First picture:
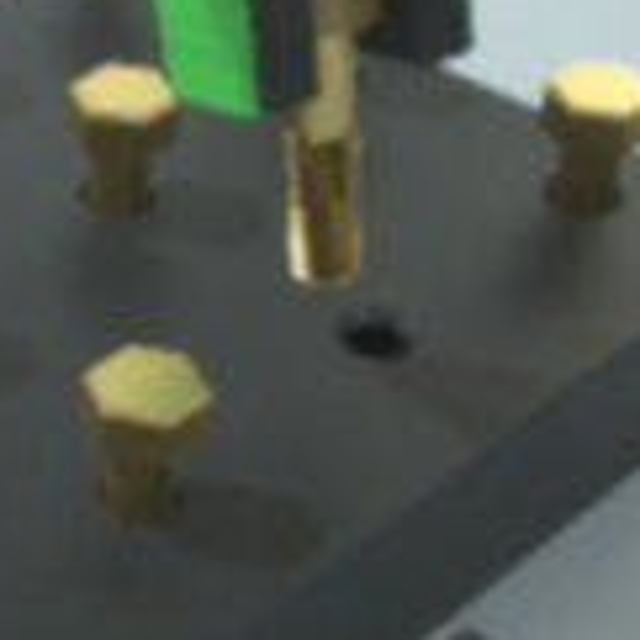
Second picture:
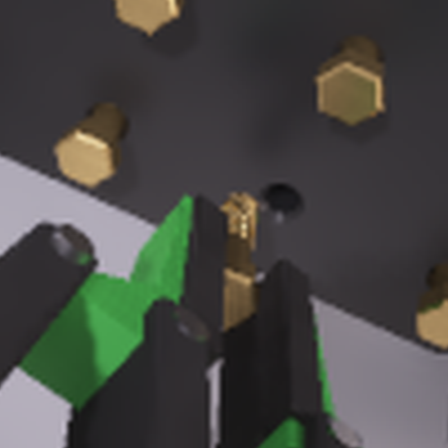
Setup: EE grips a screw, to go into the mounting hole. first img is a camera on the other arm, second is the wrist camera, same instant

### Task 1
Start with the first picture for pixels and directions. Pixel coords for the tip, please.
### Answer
(327,273)
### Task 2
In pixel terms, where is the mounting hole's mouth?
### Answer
(378,333)
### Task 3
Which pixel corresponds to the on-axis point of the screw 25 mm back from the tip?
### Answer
(317,10)
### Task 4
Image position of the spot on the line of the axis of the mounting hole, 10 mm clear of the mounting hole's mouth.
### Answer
(390,244)
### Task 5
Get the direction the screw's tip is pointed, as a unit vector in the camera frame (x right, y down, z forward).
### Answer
[0.12, 0.91, 0.40]
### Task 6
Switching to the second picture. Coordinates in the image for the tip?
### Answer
(240,208)
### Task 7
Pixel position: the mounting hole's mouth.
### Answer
(281,202)
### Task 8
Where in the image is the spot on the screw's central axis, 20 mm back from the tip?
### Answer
(228,268)
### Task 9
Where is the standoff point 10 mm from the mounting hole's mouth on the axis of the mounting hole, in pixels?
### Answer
(270,236)
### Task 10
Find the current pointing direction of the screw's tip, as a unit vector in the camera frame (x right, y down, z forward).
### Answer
[0.15, -0.45, 0.88]
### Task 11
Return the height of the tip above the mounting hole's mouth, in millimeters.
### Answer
8.9 mm
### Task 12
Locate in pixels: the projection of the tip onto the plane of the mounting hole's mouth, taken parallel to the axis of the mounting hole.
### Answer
(251,179)
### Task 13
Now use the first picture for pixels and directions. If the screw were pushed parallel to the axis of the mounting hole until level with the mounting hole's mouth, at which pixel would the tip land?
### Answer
(317,353)
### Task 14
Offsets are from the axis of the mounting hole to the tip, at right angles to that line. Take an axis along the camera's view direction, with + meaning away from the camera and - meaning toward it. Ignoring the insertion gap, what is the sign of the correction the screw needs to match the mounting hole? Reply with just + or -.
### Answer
+
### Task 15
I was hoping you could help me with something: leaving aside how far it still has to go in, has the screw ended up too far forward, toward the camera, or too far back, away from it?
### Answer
forward
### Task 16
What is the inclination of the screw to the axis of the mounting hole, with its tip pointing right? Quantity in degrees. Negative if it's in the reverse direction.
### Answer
8
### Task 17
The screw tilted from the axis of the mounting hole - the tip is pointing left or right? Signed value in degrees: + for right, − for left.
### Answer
8
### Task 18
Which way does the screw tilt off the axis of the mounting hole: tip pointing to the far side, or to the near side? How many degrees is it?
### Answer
near side, 9°
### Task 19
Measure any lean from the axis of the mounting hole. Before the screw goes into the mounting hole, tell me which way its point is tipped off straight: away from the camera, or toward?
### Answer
Toward
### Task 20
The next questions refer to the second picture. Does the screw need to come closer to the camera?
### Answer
No.
